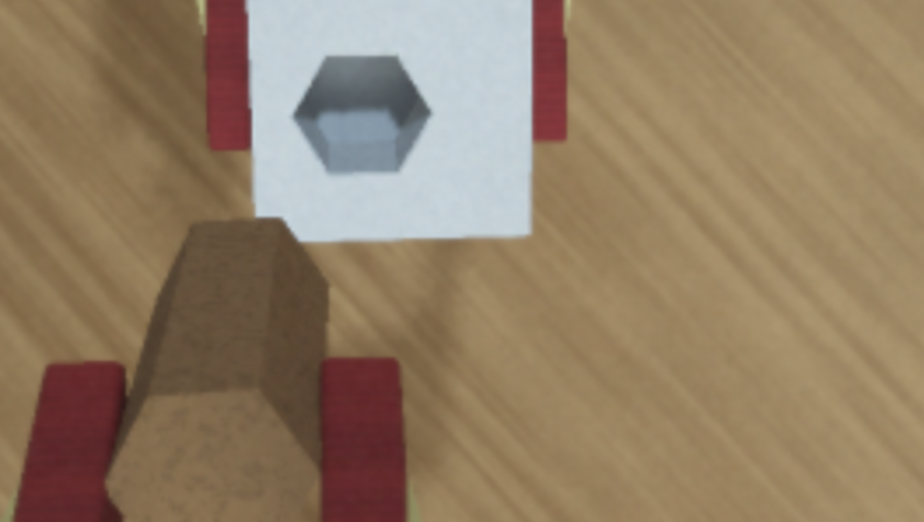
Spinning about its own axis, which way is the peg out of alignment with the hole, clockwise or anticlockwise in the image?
It's out anticlockwise.

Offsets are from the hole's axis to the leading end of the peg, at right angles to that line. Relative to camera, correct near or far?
Near

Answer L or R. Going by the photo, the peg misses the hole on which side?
L

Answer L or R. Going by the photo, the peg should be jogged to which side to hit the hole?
R

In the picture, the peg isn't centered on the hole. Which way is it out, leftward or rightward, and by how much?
Leftward, 12 mm
